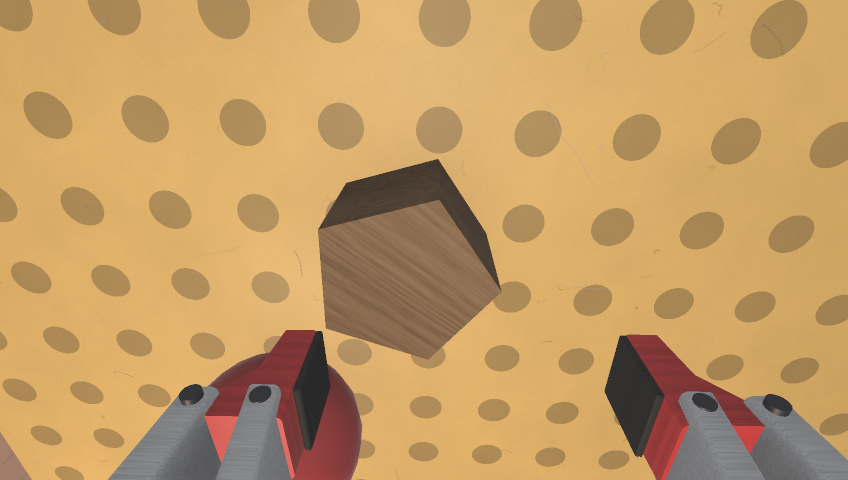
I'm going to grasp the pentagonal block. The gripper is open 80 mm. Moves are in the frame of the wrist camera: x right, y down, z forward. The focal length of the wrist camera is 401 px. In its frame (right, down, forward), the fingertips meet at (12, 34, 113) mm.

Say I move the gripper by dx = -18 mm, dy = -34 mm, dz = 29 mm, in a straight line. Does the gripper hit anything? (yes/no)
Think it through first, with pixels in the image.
Path of the gripper's tip: (467, 361) to (407, 240)
Height above the table: 66 mm to 25 mm
Nothing is in the way.
Answer: no

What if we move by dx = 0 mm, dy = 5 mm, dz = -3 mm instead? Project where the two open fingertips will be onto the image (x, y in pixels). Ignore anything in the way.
(324, 380) and (615, 385)

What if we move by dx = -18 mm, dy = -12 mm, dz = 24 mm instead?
(291, 304) and (523, 307)

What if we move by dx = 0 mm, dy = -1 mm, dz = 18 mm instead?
(340, 339) and (584, 342)
